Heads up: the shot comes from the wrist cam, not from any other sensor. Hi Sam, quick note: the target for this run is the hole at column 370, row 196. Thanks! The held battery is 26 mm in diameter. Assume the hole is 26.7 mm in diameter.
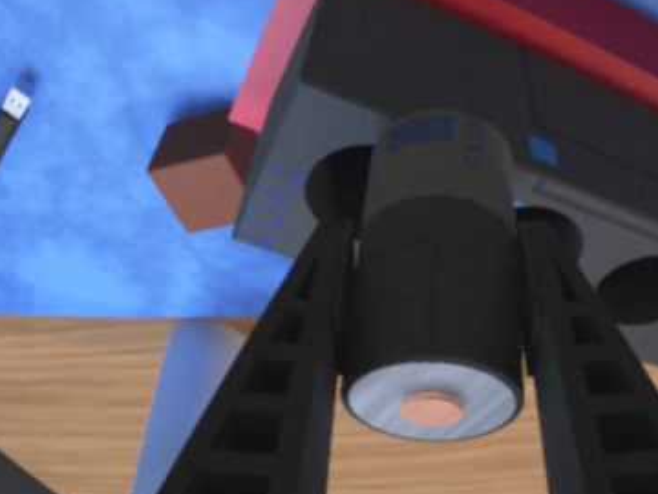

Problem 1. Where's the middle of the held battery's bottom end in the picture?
[442, 162]
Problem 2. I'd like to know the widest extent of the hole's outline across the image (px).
134
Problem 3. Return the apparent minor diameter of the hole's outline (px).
97
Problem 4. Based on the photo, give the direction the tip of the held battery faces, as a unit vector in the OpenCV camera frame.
[0.00, -0.70, 0.72]
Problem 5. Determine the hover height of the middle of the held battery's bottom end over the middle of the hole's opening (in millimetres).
2
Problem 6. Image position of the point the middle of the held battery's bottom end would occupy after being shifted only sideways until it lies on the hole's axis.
[370, 202]
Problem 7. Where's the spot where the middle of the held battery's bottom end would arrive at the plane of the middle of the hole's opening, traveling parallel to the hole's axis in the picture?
[442, 156]
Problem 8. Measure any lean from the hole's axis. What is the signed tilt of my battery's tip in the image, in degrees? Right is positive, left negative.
2°
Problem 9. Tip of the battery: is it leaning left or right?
Right.
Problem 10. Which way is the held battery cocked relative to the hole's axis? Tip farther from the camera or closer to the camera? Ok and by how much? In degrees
2° closer
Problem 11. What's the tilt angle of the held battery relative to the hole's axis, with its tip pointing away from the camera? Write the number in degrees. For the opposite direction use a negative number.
-2
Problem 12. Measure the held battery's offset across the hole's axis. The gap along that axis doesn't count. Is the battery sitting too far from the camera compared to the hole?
No
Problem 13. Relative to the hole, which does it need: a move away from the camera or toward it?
away
